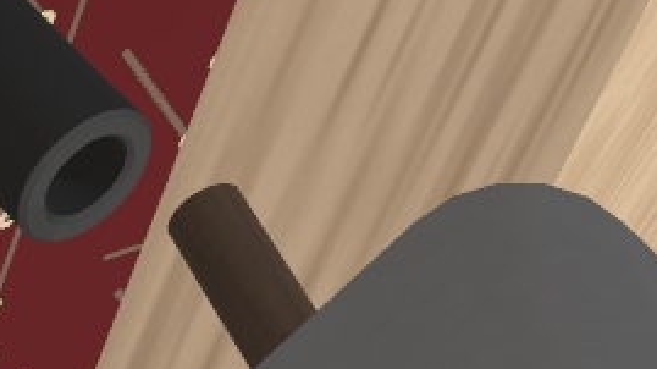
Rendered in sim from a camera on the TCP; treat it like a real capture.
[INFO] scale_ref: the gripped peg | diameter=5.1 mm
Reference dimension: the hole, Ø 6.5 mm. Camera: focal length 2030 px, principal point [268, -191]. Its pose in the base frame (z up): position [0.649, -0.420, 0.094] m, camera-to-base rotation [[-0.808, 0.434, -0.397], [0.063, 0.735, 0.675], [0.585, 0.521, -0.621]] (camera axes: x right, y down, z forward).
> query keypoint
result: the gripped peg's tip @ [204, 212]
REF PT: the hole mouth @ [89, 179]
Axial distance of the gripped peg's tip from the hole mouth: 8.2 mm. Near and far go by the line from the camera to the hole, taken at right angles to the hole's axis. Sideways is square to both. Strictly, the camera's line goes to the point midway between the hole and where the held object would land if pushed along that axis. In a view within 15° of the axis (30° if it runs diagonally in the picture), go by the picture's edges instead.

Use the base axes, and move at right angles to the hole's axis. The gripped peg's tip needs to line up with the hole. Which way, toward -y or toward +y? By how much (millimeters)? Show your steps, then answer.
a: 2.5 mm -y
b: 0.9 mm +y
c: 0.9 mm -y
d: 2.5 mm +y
Move to the right ≈ -3.7 mm, along [-0.94, -0.34, -0.05]
Move away from the viewer ≈ 1.3 mm, along [-0.34, 0.94, -0.06]
y: -3.7 × -0.34 + 1.3 × 0.94 = 2.5 mm
Answer: d

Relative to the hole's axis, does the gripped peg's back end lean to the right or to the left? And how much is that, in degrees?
11 deg left

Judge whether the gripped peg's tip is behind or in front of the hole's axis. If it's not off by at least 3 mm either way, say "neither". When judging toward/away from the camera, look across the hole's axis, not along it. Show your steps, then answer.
Leading end at [204, 212], hole at [89, 179]
Gap along the axis ≈ 8.2 mm
Pushed straight in, it lands at [123, 130]
Its miss has a component of 10.9 px toward the viewer
Scale that way ≈ 8.2 px/mm
Offset = 10.9 / 8.2 = 1.3 mm
Answer: neither

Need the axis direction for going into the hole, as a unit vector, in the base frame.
[0.07, -0.04, -1.00]

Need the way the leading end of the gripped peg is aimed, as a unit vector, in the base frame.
[-0.12, -0.08, -0.99]

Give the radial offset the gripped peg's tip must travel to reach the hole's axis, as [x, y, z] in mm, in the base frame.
[3.0, 2.5, 0.1]

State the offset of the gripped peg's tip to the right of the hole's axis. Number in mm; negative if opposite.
3.7
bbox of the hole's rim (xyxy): [48, 139, 130, 220]
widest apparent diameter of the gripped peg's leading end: 83 px
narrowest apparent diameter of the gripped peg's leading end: 41 px
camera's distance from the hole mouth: 13.2 cm
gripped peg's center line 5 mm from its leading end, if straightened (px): [256, 264]
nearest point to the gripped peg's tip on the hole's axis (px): [169, 262]
